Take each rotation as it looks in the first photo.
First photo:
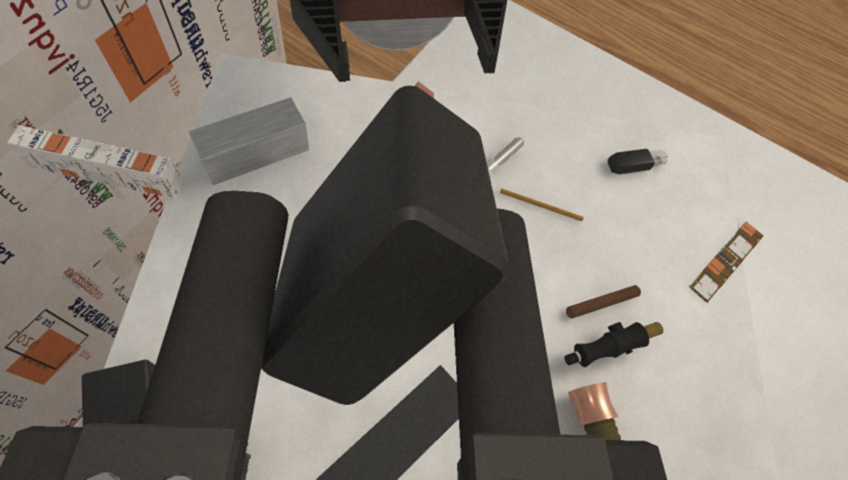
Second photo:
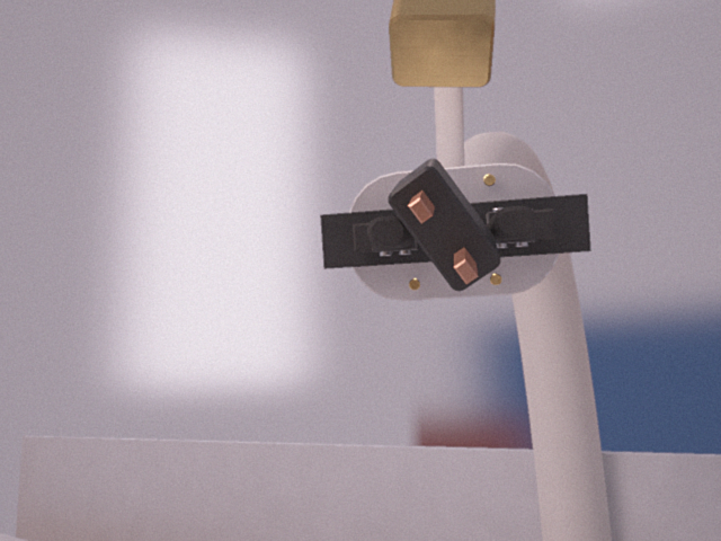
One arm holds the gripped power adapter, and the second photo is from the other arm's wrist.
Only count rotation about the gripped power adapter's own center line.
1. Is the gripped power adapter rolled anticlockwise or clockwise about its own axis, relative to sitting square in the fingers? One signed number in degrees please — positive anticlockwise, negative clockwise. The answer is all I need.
-32
